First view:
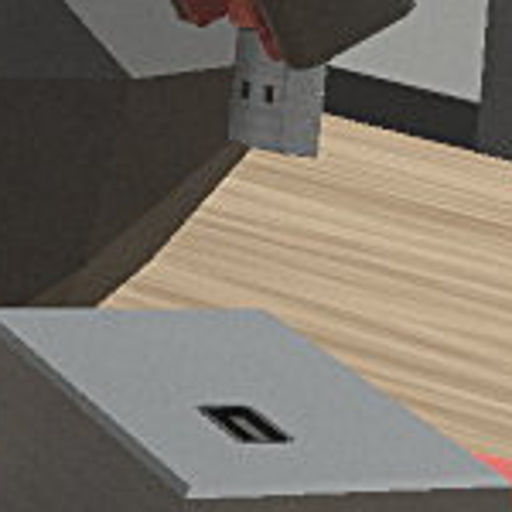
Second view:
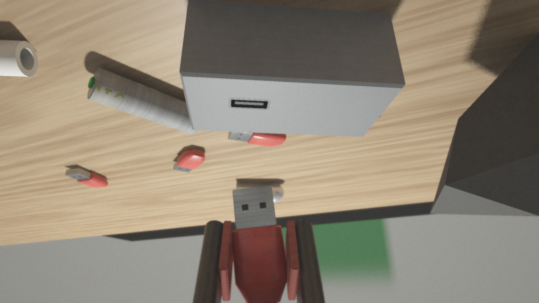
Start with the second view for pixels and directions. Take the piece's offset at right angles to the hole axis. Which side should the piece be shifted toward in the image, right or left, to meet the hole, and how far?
Left, 1 mm
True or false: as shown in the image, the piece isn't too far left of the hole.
True
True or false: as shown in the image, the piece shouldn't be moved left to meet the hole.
False
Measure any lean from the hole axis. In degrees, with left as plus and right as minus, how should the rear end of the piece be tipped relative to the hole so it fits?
+7°
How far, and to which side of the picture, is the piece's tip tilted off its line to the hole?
7° to the left
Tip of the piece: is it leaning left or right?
Left.
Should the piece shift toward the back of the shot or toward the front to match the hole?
Toward the front
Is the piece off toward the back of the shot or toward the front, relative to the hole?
Toward the back
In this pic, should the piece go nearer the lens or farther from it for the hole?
Nearer
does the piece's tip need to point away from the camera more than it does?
yes
